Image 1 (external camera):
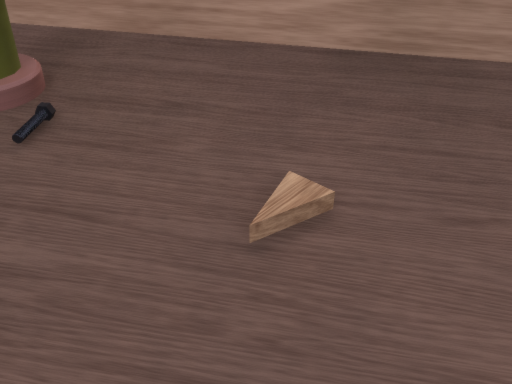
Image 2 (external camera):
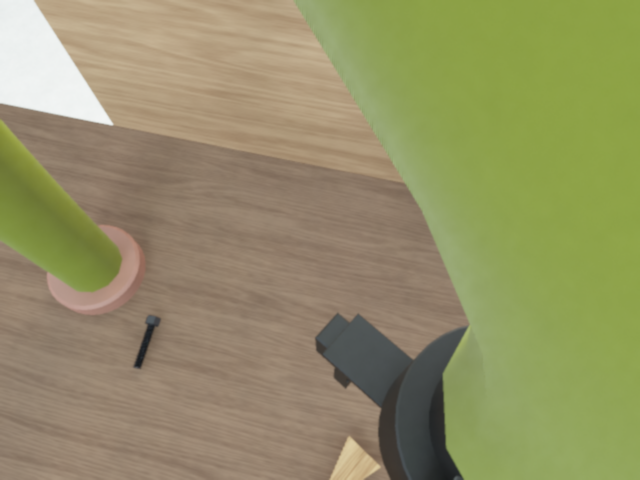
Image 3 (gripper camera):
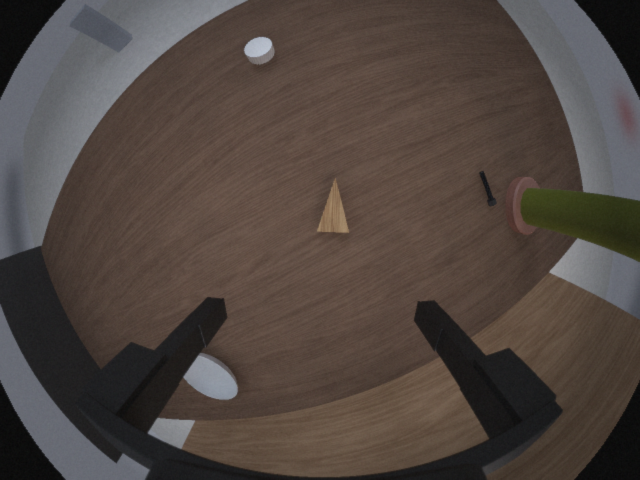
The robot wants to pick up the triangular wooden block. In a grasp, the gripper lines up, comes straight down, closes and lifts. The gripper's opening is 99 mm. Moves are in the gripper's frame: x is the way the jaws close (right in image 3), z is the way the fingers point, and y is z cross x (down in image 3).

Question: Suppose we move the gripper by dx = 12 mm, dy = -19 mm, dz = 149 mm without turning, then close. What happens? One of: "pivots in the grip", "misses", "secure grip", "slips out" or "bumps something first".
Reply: secure grip

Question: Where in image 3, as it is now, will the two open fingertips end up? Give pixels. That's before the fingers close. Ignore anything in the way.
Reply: (289, 228) and (375, 229)

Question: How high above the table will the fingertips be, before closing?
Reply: 6 mm
